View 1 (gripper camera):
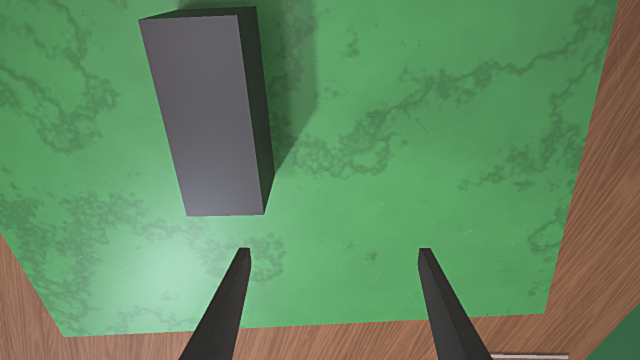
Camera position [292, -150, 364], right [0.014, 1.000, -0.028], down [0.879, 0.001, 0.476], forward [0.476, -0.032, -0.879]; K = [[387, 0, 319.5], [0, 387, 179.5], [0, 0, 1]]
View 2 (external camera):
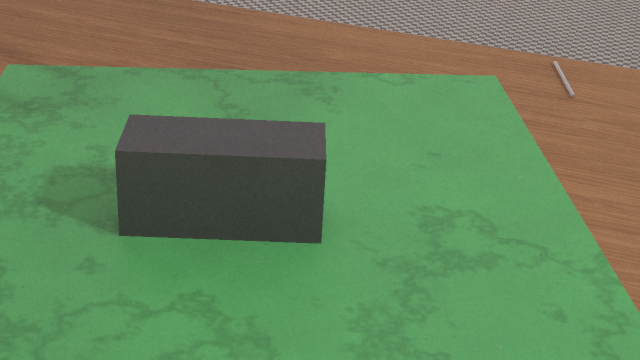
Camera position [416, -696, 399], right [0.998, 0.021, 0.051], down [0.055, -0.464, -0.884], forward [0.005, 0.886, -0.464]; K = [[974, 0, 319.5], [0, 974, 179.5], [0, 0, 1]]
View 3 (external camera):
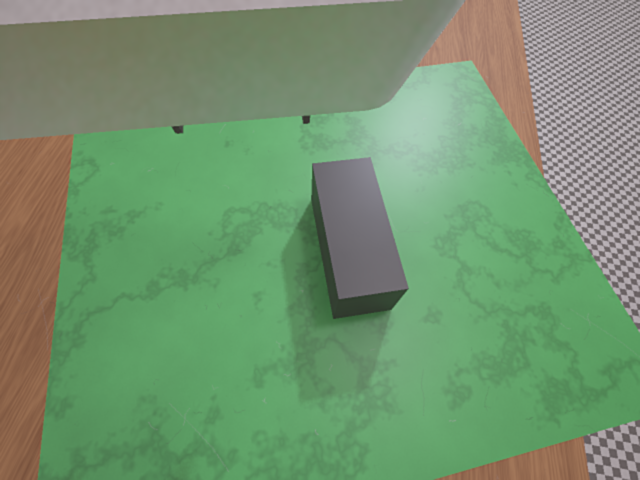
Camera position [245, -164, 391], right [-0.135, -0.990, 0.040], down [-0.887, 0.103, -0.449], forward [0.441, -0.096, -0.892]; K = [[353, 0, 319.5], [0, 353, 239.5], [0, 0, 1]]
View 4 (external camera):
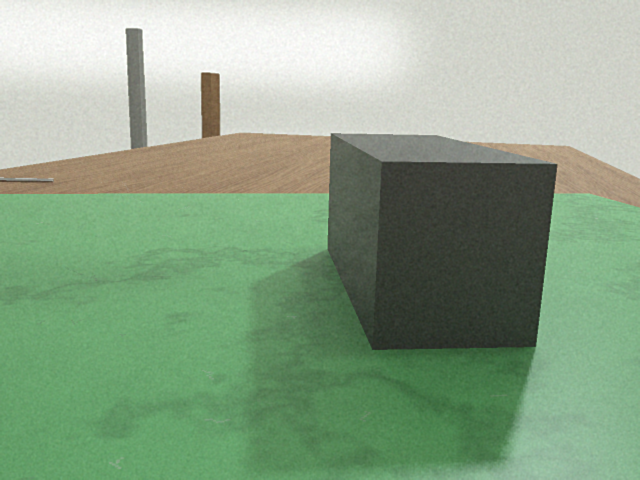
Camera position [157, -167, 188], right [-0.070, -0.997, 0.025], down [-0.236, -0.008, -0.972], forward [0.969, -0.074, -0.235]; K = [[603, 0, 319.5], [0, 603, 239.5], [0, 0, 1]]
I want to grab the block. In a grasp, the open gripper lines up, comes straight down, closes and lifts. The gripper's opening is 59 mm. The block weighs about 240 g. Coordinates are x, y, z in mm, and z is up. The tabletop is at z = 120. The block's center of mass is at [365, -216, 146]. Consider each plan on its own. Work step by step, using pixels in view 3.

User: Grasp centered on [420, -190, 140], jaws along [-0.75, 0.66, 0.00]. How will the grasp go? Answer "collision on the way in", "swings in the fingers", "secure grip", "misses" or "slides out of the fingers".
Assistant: Open fingertips: [290, 210] and [329, 164]
Their height above the table: 20 mm
Way in: clear.
The fingers overlap it by 31 mm from their tips.
They meet a corner or a slope.
That's too steep for friction to hold.
Answer: slides out of the fingers

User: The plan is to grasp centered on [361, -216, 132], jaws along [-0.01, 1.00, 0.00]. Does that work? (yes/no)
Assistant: Open fingertips: [315, 253] and [386, 245]
Their height above the table: 12 mm
Way in: clear.
The fingers overlap it by 39 mm from their tips.
Width at the pads: 47 mm
Once gripped, the pads press on it head-on.
Weight: about 240 g
Center of mass: [352, 237], 5 mm horizontally from the middle of where it's gripped
The pads can hold that.
Answer: yes

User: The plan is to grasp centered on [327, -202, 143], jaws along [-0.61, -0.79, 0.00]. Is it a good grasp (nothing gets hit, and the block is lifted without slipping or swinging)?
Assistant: Open fingertips: [307, 268] and [378, 307]
Their height above the table: 23 mm
Way in: a finger hits the block at [388, 290].
Answer: No.

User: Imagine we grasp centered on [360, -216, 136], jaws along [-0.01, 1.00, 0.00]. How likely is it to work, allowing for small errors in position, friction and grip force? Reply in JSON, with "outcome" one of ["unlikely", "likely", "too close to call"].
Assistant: Open fingertips: [316, 252] and [388, 244]
Their height above the table: 16 mm
Way in: clear.
The fingers overlap it by 36 mm from their tips.
Width at the pads: 46 mm
Once gripped, the pads press on it head-on.
Weight: about 240 g
Center of mass: [352, 237], 5 mm horizontally from the middle of where it's gripped
The pads can hold that.
Answer: {"outcome": "likely"}

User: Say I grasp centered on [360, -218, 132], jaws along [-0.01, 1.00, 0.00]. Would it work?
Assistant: Open fingertips: [318, 253] and [389, 245]
Their height above the table: 12 mm
Way in: clear.
The fingers overlap it by 40 mm from their tips.
Width at the pads: 46 mm
Once gripped, the pads press on it head-on.
Weight: about 240 g
Center of mass: [352, 237], 5 mm horizontally from the middle of where it's gripped
The pads can hold that.
Answer: Yes.

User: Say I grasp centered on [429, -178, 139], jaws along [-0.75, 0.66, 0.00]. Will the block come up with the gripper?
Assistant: Open fingertips: [274, 203] and [314, 158]
Their height above the table: 19 mm
Way in: clear.
Between the pads: nothing. They close 12 mm to the side of it.
Answer: No.
